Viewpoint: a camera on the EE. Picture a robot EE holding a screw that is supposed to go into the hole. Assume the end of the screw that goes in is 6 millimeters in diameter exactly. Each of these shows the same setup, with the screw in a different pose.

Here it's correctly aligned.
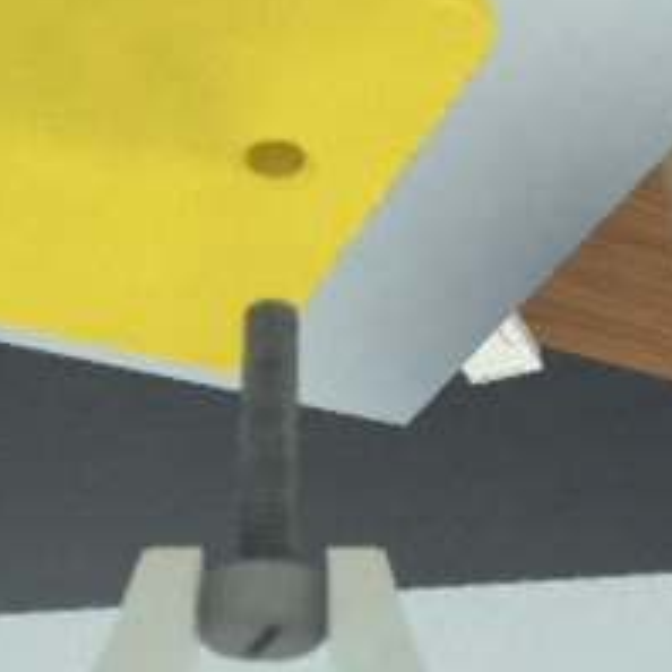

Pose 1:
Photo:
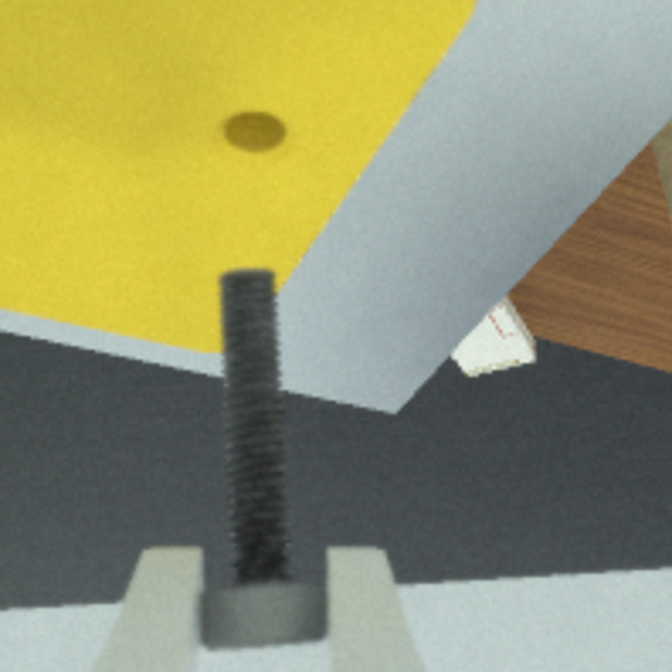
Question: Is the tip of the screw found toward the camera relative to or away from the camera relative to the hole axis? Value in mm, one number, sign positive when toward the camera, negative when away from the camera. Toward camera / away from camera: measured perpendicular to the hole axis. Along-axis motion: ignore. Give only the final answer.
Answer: 4.7
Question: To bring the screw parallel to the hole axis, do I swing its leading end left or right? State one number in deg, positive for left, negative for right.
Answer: -5
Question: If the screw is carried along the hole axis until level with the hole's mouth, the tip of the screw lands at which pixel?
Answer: (254, 112)
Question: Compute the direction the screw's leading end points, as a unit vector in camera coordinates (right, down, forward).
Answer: [-0.08, -0.91, 0.40]

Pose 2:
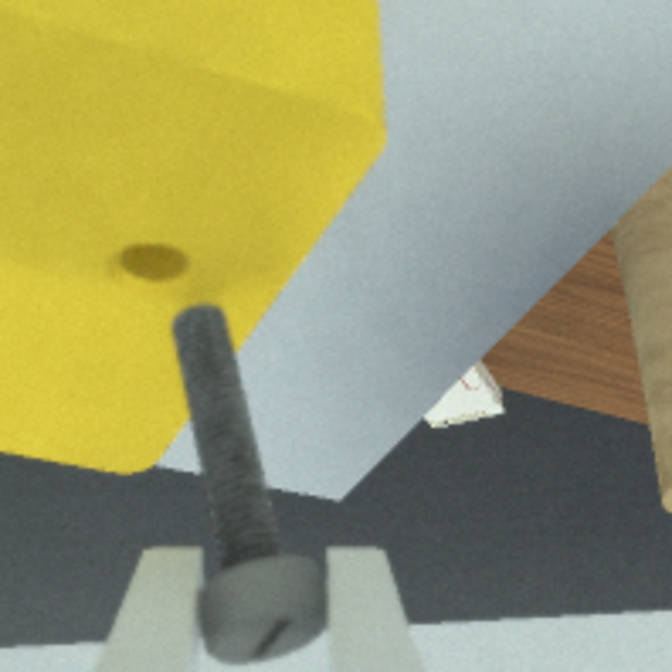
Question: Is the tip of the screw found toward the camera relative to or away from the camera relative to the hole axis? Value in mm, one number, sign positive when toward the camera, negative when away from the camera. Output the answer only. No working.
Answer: -3.1
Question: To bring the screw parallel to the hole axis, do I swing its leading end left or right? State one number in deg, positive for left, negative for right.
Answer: -14
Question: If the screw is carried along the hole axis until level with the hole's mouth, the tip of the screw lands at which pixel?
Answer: (200, 291)
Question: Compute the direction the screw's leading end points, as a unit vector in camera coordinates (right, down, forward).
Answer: [-0.26, -0.70, 0.67]

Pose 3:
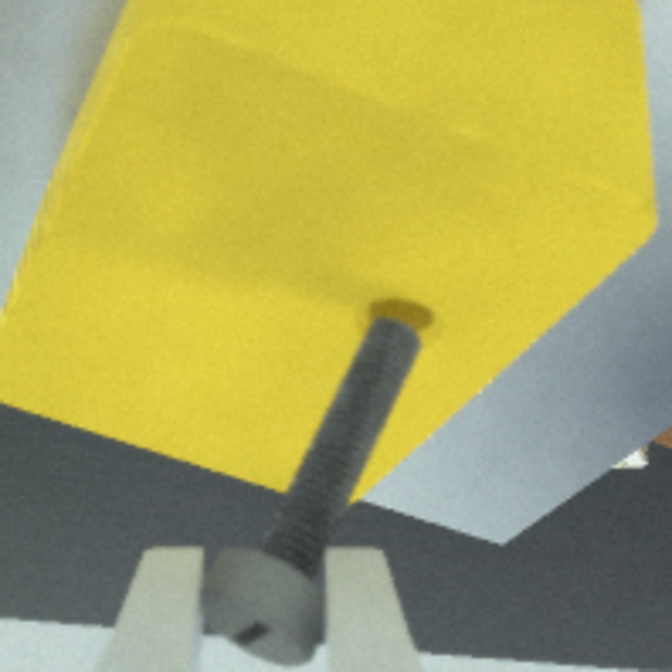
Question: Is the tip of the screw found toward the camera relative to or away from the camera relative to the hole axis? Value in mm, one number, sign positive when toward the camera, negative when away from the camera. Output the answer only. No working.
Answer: 3.4
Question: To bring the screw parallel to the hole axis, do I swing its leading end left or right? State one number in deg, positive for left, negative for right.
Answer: 17
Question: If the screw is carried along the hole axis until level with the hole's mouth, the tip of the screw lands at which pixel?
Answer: (399, 307)
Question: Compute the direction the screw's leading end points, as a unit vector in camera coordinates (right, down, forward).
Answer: [0.41, -0.65, 0.64]

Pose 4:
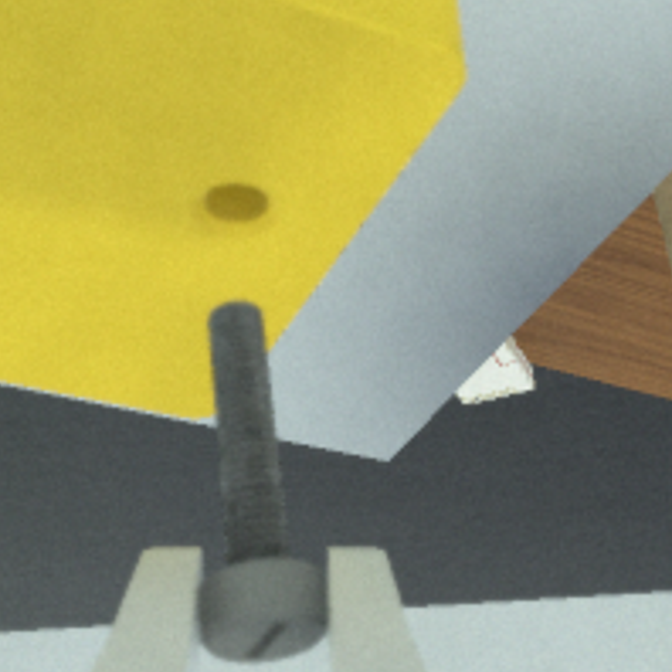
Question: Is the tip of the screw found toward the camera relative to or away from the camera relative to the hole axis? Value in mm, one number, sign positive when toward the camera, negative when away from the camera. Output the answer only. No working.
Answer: -3.9
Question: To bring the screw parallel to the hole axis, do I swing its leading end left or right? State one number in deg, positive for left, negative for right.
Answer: -7
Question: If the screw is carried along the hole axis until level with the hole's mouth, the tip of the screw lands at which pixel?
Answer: (239, 233)
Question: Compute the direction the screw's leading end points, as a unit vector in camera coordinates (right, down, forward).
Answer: [-0.13, -0.71, 0.69]

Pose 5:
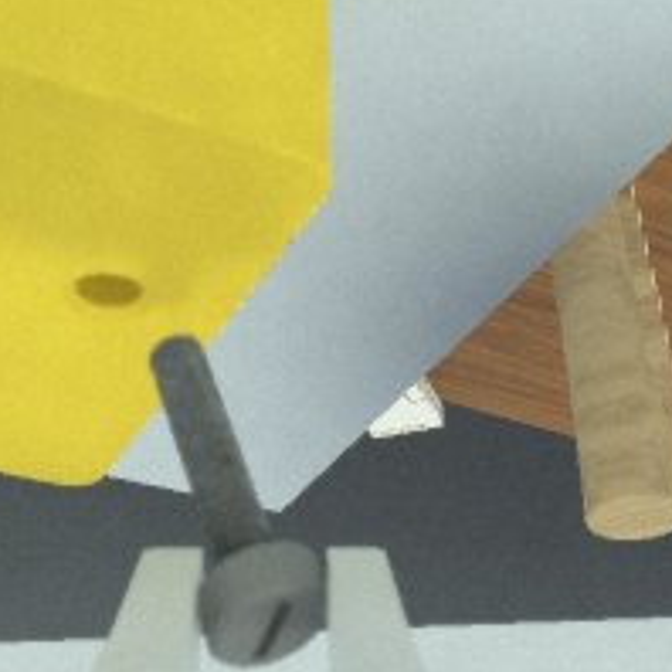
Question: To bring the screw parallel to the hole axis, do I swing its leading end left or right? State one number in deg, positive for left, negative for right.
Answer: -18
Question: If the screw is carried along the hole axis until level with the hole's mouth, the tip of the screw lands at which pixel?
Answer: (179, 300)
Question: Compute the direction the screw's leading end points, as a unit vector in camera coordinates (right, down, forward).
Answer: [-0.35, -0.55, 0.76]

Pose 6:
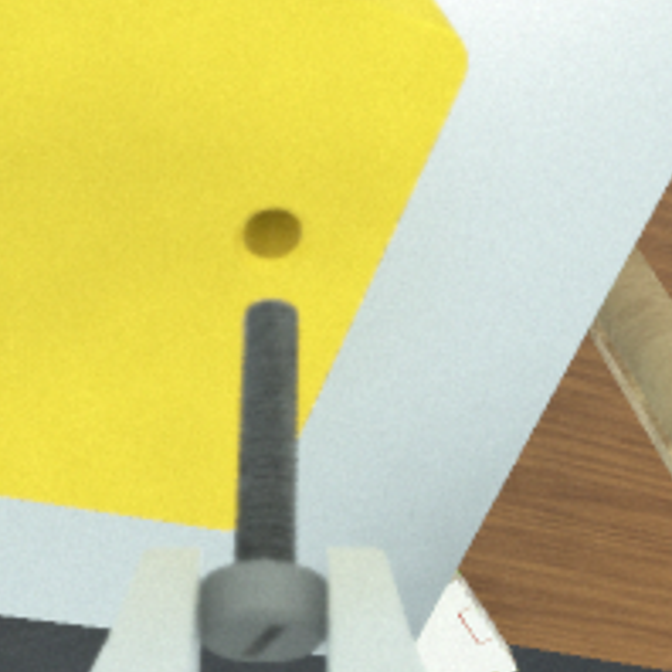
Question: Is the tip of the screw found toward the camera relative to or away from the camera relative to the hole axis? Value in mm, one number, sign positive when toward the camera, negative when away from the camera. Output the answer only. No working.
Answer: 2.3
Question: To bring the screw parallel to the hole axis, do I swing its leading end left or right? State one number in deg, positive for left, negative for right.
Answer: 12
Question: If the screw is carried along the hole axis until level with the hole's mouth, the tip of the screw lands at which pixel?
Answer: (252, 228)
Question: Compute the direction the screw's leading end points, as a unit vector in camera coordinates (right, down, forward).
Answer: [-0.01, -0.72, 0.70]

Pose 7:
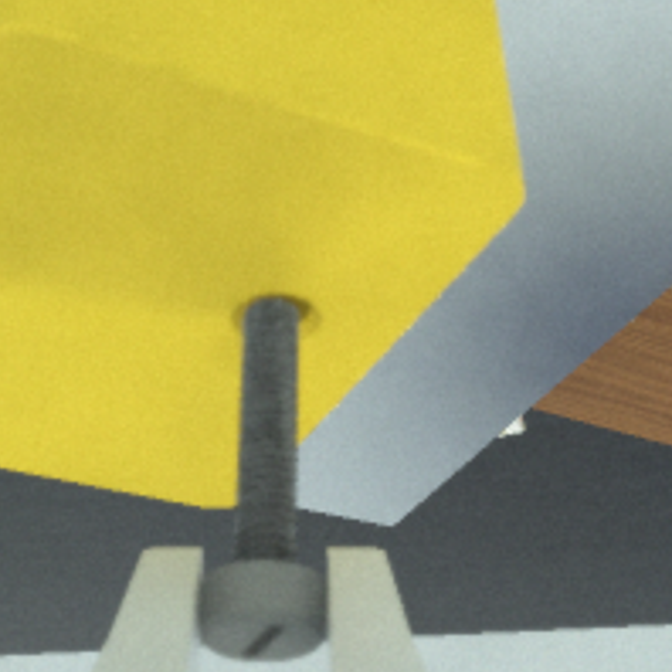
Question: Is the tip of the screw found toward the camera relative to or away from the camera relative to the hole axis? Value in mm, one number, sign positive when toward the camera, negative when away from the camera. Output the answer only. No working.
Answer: 1.5
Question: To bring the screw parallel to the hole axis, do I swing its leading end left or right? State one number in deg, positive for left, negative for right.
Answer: 0
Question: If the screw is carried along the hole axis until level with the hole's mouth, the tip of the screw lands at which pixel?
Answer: (271, 311)
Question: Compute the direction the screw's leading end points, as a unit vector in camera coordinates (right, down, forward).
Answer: [-0.01, -0.72, 0.70]
